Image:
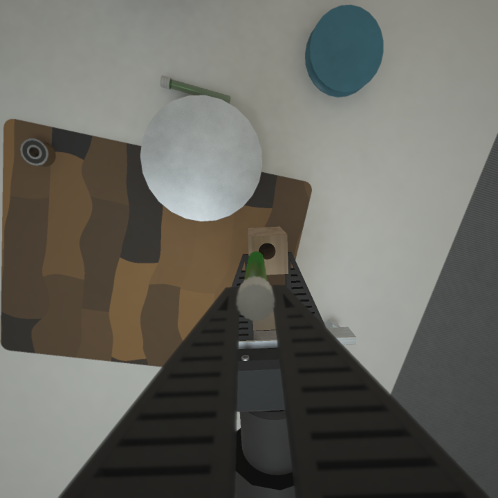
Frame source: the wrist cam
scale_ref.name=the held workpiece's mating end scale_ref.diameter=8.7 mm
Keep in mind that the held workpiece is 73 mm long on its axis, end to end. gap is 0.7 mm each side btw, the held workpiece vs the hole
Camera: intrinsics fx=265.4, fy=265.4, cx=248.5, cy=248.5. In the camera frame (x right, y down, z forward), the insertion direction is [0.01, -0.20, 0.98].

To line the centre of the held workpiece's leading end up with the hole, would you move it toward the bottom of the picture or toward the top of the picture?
Up

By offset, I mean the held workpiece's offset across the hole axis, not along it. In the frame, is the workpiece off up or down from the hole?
down

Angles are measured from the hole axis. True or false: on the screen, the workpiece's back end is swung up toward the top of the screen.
True

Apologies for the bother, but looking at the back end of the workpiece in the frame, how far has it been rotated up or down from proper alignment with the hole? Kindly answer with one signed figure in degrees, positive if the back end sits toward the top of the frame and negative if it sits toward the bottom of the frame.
+4°
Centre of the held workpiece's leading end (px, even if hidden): (256, 258)
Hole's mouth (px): (267, 251)
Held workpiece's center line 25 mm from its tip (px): (255, 267)
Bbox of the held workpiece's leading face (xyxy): [249, 251, 263, 265]
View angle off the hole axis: 12 degrees
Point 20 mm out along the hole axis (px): (269, 259)
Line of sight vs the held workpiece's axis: 10 degrees

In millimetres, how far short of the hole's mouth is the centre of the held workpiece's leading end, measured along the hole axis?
Unclear from nearly end-on: roughly 0 to 13 mm. A side view would help.
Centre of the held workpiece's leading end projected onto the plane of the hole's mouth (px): (255, 254)
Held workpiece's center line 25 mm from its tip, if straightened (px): (257, 271)
